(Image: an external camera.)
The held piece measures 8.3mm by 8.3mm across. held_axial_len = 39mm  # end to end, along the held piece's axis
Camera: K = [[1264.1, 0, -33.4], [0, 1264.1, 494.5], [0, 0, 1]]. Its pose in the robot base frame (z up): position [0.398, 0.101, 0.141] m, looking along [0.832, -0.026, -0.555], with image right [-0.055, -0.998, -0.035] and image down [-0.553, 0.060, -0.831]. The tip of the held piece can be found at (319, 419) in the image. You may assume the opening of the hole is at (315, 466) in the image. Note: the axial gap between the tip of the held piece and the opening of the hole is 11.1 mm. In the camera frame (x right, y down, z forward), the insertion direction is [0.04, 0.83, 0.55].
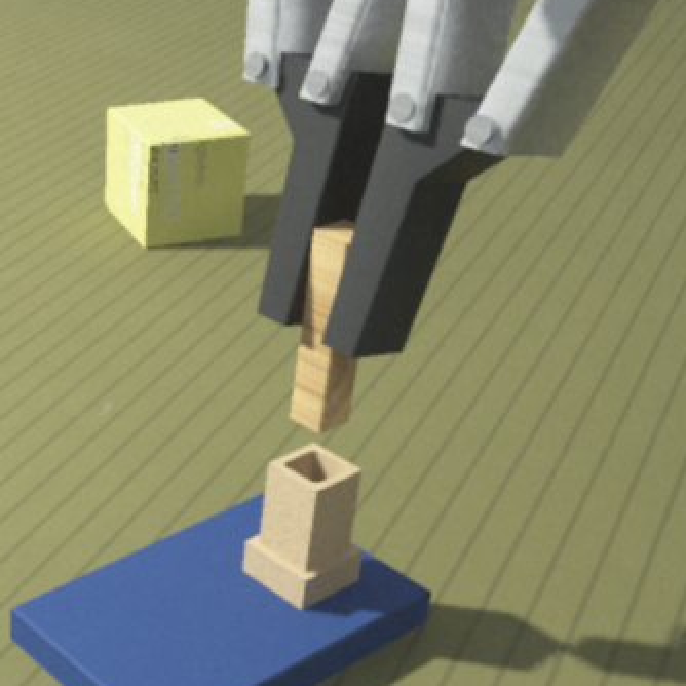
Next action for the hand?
It's lined up and straight, so slide it straight in.
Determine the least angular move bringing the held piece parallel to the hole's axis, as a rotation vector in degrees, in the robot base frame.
[0, 0, 0]
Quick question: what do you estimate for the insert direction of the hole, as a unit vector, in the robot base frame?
[0.00, 0.00, -1.00]
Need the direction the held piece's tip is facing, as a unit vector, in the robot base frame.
[-0.01, 0.01, -1.00]
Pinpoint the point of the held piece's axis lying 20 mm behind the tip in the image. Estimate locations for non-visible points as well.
(332, 326)
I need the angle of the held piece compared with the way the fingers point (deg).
12
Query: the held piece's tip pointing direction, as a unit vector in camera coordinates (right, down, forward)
[0.03, 0.83, 0.55]
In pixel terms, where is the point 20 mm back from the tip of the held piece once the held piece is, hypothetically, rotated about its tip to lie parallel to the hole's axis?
(332, 326)
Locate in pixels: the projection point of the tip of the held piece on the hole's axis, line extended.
(321, 418)
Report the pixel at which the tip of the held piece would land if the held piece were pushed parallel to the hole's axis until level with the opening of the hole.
(312, 466)
